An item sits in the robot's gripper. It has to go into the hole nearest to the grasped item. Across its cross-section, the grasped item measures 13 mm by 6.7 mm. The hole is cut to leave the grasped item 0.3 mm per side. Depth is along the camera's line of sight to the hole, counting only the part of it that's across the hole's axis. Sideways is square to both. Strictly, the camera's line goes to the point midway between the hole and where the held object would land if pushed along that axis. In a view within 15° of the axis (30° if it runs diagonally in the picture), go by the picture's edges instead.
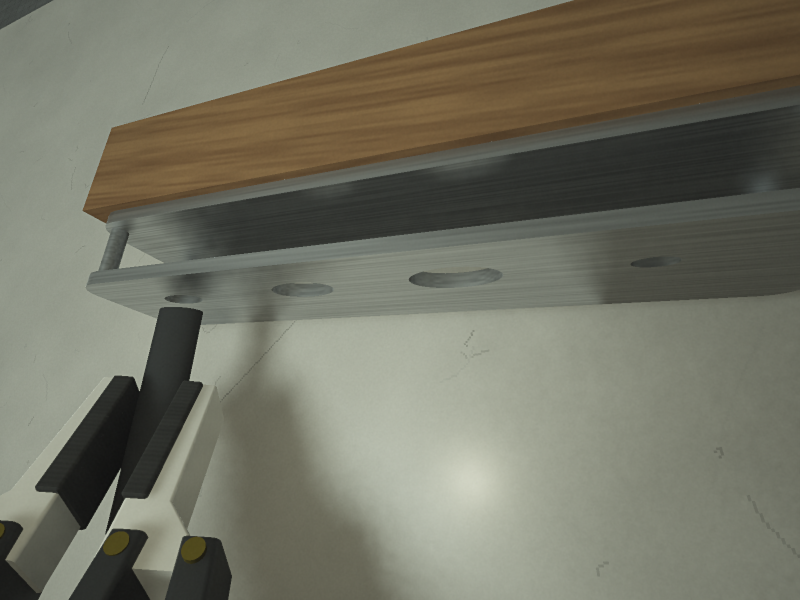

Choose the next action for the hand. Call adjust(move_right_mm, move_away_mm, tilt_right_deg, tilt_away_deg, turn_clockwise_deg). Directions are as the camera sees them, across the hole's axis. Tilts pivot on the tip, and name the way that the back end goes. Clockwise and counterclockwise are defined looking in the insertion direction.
adjust(-0.2, -1.6, -1, 3, -24)

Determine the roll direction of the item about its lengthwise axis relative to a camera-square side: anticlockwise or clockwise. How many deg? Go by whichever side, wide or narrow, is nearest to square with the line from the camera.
24° anticlockwise
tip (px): (181, 310)
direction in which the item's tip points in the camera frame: [0.03, -0.92, 0.38]
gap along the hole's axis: 3.2 mm
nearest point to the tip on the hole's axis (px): (181, 309)
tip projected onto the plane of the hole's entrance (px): (183, 301)
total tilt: 3°
